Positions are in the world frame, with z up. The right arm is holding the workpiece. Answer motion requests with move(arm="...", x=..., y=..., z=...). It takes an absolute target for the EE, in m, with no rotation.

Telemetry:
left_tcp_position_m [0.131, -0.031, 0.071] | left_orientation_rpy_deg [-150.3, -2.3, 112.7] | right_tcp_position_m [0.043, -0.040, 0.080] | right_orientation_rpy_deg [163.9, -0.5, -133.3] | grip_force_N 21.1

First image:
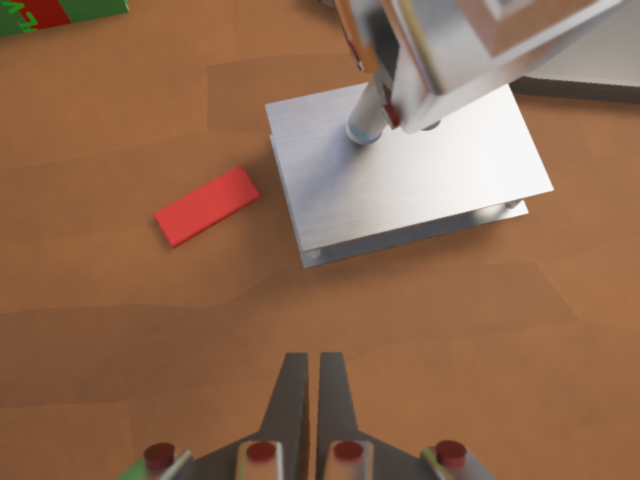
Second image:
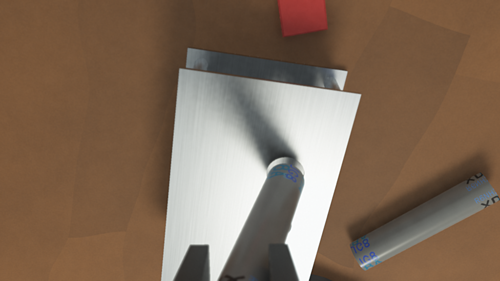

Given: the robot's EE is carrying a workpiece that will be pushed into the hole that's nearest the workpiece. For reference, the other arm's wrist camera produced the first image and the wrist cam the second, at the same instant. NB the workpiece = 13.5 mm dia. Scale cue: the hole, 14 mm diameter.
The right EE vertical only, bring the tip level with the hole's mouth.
move(arm="right", x=0.043, y=-0.040, z=0.076)
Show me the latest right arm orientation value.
[163.9, -0.5, -133.3]
